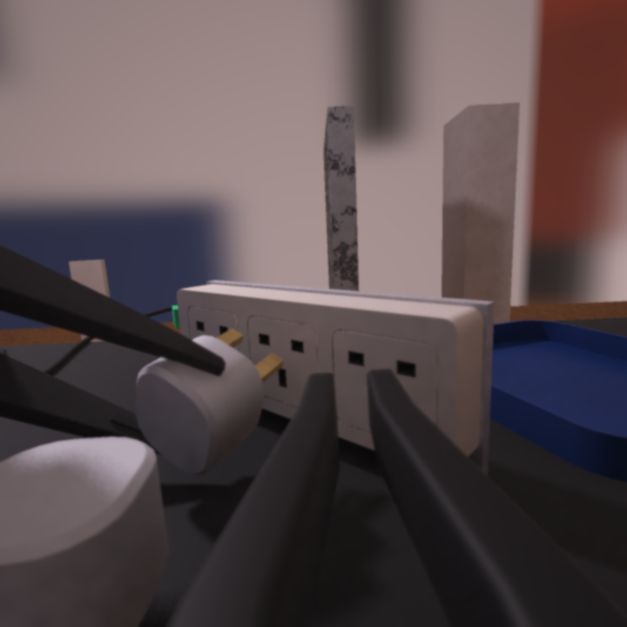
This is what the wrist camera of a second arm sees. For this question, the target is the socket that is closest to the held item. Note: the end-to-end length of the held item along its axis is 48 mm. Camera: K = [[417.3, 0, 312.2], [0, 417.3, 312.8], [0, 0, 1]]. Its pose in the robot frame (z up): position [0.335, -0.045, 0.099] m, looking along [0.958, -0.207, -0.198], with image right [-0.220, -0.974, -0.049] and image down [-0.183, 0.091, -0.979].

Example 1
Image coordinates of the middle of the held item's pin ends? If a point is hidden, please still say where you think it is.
(253, 363)
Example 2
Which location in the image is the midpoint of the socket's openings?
(281, 362)
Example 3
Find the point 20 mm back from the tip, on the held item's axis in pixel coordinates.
(223, 385)
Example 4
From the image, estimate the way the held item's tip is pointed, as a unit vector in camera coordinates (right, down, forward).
[0.50, -0.36, 0.79]
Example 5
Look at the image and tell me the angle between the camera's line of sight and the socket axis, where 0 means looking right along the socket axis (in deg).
50
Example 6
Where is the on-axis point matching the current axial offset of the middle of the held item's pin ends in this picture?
(259, 370)
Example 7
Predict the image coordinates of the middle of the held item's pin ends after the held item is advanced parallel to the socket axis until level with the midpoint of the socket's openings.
(275, 355)
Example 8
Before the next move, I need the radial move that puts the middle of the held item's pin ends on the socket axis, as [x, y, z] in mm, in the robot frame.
[-3.0, -2.1, -2.6]
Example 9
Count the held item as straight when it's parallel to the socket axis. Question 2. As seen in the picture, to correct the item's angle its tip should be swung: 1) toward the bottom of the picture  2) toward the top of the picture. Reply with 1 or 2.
1
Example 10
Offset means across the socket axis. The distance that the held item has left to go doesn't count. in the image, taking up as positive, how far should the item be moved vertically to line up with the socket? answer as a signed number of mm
-3.9 mm
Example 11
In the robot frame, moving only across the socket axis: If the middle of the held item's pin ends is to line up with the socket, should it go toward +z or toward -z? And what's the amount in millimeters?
2.6 mm -z
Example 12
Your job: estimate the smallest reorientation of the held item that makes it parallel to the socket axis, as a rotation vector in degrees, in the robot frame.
[8, 6, -11]
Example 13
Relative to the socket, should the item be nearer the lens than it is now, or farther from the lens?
Nearer
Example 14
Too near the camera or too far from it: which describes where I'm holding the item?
Too far from it.
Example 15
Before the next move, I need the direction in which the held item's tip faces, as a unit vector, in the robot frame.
[0.71, -0.68, 0.17]
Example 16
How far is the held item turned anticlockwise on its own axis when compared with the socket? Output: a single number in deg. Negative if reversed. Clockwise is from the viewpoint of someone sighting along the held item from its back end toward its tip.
-27
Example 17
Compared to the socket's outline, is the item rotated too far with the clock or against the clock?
with
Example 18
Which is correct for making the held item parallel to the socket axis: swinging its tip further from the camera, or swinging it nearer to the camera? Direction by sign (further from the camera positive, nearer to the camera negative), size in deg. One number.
-6
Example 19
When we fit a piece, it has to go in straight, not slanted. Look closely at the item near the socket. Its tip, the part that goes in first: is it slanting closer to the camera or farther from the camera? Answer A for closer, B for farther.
B
